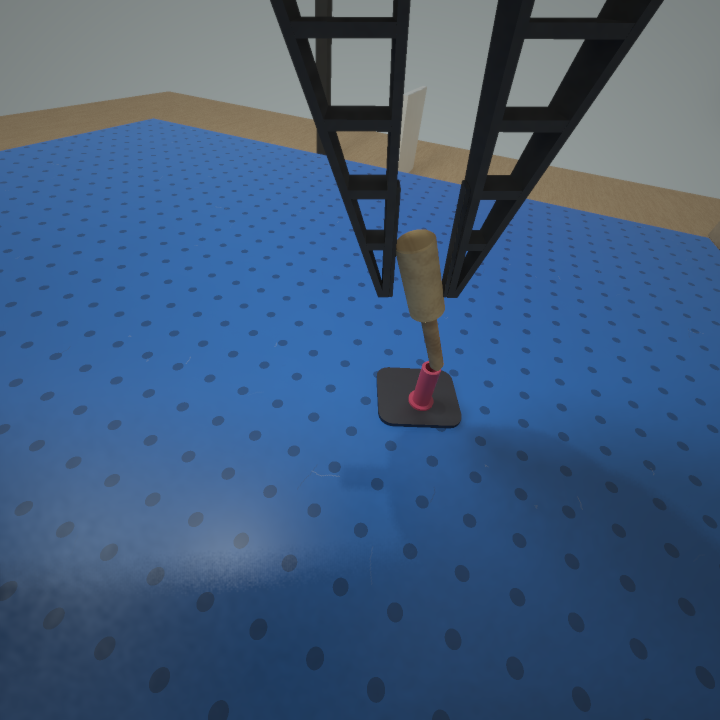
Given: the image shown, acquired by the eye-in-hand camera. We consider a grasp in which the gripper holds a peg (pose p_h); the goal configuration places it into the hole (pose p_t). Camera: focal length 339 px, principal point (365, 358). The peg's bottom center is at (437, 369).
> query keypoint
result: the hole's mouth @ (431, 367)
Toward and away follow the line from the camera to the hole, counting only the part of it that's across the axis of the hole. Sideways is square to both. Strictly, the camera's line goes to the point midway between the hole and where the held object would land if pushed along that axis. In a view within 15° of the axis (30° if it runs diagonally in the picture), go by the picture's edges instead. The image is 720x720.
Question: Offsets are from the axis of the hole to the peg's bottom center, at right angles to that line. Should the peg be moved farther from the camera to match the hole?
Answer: Yes
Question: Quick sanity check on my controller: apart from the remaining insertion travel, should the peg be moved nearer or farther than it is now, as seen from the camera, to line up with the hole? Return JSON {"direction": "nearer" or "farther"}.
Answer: {"direction": "farther"}
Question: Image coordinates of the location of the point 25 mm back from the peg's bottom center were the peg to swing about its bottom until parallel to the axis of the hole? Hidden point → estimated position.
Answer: (453, 326)
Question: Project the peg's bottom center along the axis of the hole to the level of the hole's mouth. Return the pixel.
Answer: (432, 383)
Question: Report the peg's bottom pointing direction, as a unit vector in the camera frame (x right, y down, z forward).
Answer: [0.26, 0.64, 0.72]
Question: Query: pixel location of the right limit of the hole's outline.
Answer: (438, 369)
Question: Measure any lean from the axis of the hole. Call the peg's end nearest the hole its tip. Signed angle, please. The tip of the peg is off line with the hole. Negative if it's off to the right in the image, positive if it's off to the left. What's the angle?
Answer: -17.9°
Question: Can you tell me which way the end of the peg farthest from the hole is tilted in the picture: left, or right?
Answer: Left
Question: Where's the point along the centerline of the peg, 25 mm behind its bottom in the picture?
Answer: (430, 329)
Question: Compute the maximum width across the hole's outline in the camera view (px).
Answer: 14 px
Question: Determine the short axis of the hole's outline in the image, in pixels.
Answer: 9 px
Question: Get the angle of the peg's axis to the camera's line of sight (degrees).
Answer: 38.7°
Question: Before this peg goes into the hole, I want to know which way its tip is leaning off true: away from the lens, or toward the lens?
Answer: Away from the lens
